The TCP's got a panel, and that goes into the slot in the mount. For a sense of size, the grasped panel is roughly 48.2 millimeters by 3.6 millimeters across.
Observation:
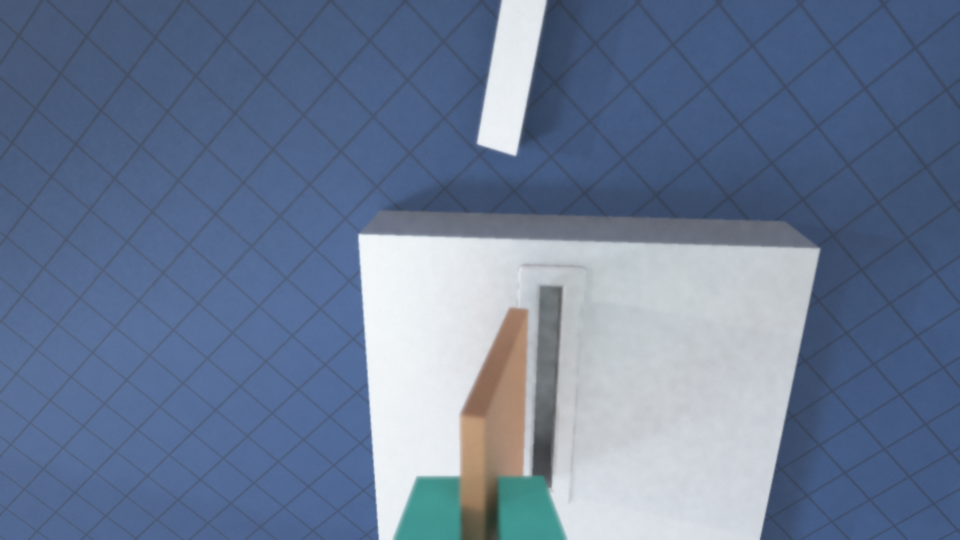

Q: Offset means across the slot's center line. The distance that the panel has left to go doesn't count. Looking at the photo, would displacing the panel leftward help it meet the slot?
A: No

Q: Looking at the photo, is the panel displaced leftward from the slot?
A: Yes

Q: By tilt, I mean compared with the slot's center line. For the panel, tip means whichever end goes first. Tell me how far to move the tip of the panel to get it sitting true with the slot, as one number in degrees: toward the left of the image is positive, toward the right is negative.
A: 8°

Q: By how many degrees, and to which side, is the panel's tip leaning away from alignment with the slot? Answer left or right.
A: 8 degrees, right
